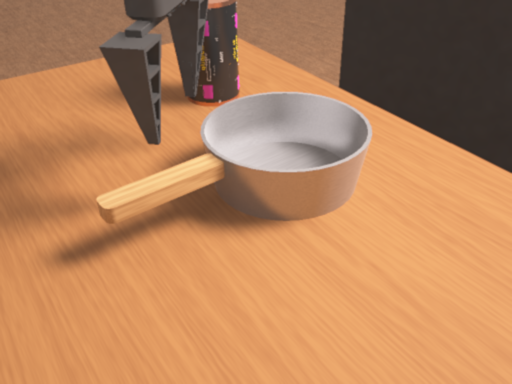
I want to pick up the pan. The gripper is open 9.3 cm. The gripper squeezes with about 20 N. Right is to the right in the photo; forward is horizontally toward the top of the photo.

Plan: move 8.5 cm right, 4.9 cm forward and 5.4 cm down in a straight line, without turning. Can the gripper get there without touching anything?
No.
